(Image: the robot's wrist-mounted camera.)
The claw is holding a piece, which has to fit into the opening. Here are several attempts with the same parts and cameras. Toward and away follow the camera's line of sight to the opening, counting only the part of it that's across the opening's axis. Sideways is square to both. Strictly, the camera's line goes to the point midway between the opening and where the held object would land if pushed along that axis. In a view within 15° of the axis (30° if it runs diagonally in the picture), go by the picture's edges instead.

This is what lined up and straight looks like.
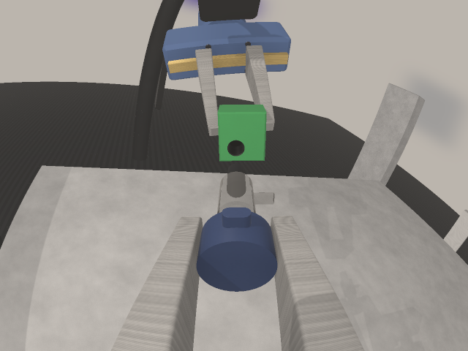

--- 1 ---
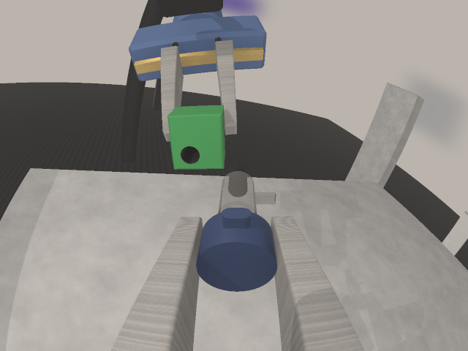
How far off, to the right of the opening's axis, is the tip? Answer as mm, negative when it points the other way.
26
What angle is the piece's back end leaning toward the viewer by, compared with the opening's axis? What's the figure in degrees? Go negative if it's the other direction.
-1
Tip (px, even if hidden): (238, 170)
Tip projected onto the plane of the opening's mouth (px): (237, 160)

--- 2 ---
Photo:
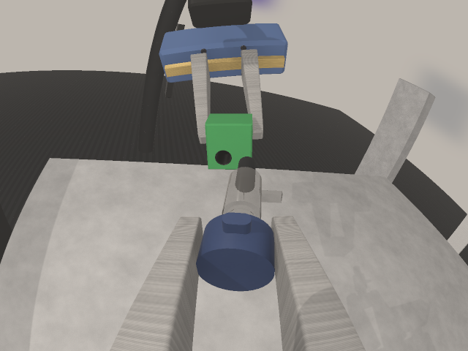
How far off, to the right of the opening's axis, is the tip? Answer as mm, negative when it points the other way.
13
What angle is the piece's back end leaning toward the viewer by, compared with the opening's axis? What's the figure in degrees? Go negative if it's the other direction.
-3
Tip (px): (247, 163)
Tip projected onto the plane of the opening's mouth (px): (247, 139)

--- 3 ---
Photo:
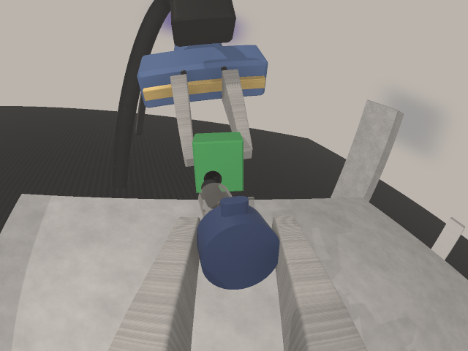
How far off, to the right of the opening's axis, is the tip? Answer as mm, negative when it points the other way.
-2
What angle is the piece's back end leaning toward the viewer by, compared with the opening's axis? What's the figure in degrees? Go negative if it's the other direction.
6
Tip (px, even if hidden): (209, 187)
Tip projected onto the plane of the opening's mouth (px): (209, 173)

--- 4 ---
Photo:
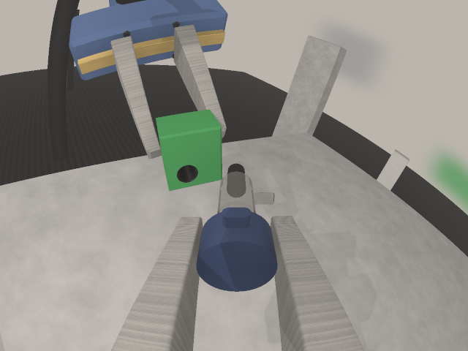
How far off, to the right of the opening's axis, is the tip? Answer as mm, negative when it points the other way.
22
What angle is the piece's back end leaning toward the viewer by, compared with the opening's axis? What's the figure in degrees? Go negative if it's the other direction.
16
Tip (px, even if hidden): (236, 170)
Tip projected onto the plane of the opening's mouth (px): (233, 166)

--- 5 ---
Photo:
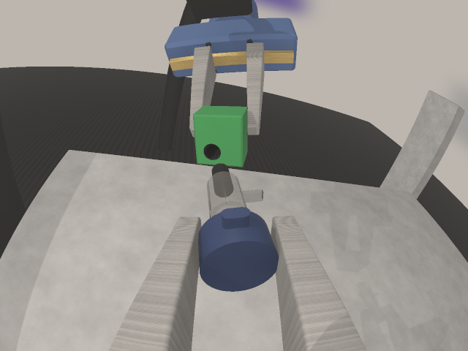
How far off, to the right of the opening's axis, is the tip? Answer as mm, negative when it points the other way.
8
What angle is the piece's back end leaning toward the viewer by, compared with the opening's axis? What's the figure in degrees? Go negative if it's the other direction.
9
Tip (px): (220, 170)
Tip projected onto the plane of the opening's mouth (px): (229, 152)

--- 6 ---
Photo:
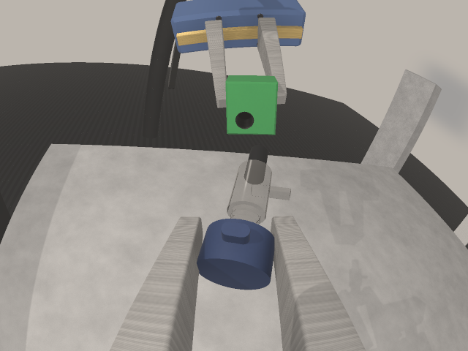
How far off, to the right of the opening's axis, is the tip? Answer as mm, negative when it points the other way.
7
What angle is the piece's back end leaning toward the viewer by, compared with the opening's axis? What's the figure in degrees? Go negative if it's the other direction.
-11
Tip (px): (259, 151)
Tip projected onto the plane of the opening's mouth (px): (257, 128)

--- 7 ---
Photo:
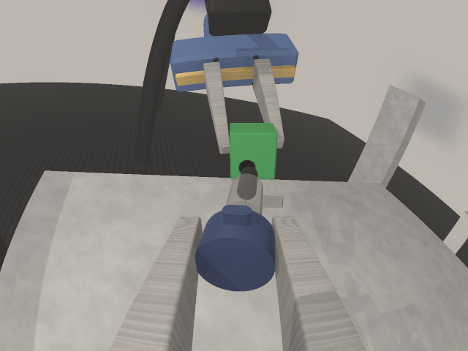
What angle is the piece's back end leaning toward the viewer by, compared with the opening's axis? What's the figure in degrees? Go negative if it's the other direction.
3
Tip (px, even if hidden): (249, 173)
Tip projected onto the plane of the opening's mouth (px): (247, 152)
